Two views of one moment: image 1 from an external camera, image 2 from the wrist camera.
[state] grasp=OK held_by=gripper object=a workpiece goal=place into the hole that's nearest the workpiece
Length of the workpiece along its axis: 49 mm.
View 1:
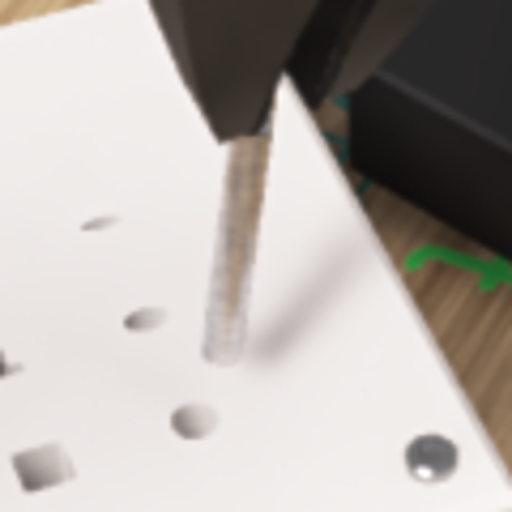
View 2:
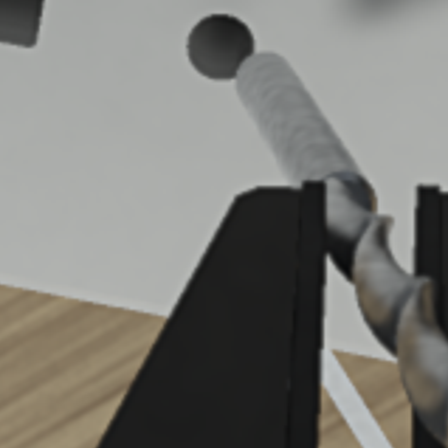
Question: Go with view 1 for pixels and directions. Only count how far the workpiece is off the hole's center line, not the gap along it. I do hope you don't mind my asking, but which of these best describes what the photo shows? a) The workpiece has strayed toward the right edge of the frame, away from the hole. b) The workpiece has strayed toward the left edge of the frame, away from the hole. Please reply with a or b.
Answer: a
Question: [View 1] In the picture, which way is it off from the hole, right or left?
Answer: right
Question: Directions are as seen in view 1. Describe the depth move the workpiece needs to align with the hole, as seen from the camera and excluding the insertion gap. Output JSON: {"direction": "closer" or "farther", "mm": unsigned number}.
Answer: {"direction": "closer", "mm": 1.3}
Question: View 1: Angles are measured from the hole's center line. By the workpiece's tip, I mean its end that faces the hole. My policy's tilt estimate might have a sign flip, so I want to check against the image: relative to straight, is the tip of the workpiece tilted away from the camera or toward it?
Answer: The tip is tilted toward the camera.
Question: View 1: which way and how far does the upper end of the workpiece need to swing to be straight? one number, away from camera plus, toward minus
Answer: -8.7°
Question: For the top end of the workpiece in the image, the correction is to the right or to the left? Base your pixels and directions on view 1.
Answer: left
